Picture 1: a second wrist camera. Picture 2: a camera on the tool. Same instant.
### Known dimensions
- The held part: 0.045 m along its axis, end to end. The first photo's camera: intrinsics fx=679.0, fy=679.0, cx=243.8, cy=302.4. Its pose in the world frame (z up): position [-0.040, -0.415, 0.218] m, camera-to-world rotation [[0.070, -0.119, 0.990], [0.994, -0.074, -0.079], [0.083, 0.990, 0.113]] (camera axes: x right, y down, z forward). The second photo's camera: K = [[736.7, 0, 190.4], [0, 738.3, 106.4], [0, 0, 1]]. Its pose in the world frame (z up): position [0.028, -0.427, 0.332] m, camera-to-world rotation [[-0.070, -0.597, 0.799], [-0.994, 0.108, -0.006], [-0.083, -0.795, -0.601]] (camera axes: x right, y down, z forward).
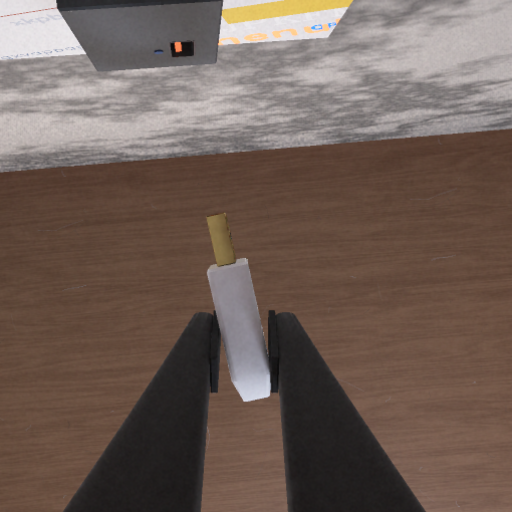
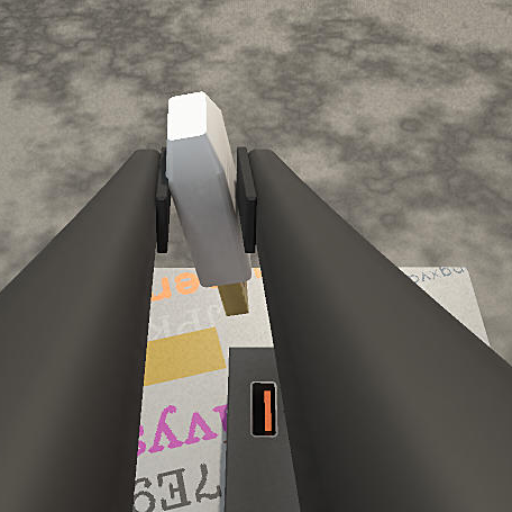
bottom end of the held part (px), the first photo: x=216, y=214
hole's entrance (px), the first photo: x=182, y=49
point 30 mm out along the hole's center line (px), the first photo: x=194, y=182
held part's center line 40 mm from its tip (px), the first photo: x=252, y=375
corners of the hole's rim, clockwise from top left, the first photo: x=169, y=42, x=193, y=40, x=193, y=55, x=171, y=57
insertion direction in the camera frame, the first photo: [-0.08, -0.99, -0.11]
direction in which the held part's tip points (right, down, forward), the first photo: [-0.22, -0.97, -0.12]
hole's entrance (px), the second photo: x=263, y=408
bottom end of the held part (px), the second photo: x=236, y=290
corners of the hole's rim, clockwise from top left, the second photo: x=252, y=382, x=274, y=383, x=276, y=435, x=252, y=435
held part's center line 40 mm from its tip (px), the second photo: x=193, y=136
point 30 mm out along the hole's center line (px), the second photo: x=260, y=326
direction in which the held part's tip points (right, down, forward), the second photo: [0.22, 0.78, 0.58]
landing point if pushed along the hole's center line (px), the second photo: x=243, y=396
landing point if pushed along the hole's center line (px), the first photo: x=202, y=51
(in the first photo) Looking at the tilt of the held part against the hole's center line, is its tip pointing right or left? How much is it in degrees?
left, 8°
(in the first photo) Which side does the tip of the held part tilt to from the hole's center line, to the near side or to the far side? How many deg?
0°
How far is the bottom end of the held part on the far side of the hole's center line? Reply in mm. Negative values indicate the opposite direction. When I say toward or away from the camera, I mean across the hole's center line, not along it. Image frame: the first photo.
2.9
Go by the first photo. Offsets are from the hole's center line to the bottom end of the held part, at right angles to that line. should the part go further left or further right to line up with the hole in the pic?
further left
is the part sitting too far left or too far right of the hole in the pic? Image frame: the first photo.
too far right
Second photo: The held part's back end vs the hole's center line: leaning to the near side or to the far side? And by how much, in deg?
0°
